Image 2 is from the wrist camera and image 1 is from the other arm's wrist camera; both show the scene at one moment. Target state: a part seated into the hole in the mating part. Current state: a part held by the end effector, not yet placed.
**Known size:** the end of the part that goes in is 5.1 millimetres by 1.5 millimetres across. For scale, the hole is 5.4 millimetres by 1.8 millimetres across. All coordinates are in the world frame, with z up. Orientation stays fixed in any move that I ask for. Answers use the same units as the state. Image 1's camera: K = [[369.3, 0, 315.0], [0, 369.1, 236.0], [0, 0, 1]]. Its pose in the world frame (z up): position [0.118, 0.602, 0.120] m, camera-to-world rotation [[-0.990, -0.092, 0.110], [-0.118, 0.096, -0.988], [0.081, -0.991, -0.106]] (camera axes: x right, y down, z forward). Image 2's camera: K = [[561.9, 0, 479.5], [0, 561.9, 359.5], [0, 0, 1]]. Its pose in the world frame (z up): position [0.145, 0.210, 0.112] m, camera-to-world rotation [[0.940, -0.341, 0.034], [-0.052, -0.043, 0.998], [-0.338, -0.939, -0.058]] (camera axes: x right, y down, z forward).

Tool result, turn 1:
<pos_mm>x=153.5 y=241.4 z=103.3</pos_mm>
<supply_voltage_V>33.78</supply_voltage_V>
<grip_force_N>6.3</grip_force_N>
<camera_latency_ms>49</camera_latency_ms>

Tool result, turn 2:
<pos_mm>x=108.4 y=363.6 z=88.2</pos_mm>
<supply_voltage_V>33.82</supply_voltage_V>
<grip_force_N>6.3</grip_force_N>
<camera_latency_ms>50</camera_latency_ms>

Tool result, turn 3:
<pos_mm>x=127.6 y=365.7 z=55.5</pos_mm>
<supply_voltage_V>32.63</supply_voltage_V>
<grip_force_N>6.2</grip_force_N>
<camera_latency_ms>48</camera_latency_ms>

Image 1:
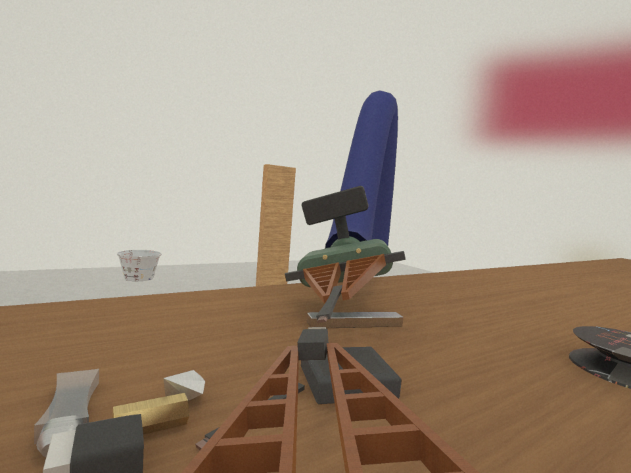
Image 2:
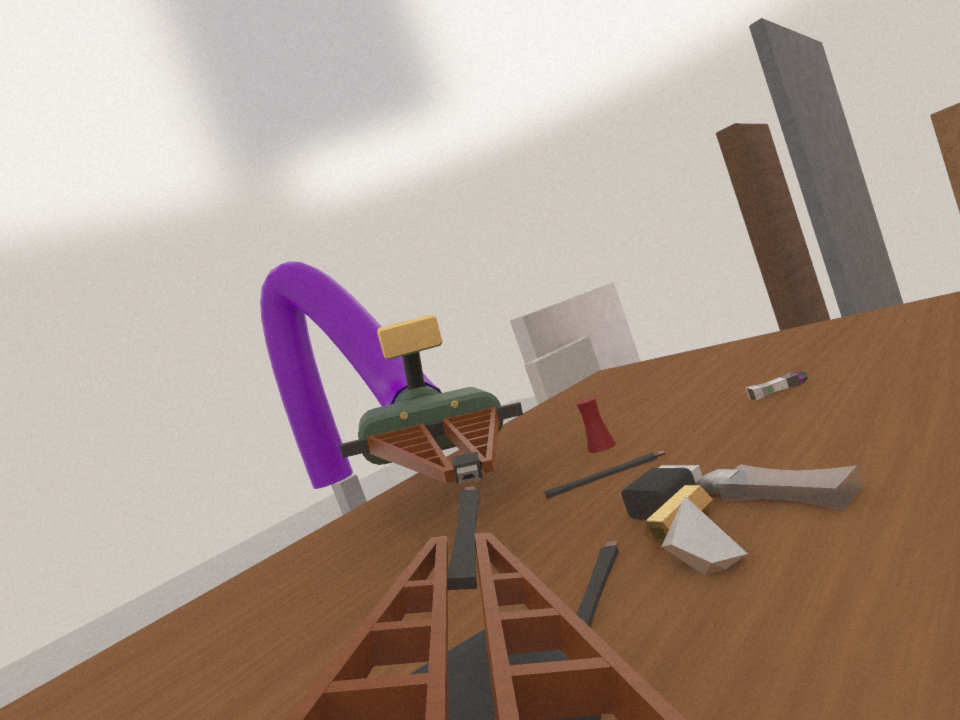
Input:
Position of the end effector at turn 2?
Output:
x=108.4 y=363.6 z=88.2
